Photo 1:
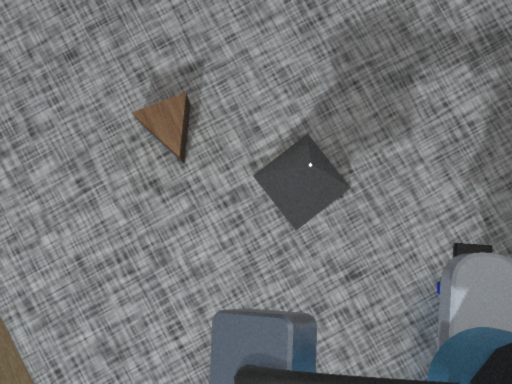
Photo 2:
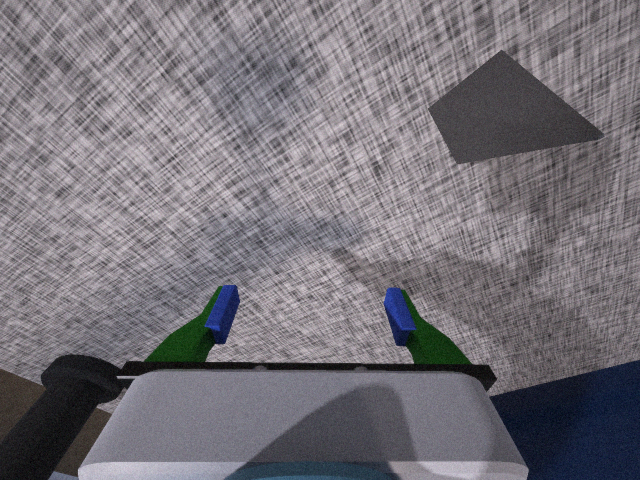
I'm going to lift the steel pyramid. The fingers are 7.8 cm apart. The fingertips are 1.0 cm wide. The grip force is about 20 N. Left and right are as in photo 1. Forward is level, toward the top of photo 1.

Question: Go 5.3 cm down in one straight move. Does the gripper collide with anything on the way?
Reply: No
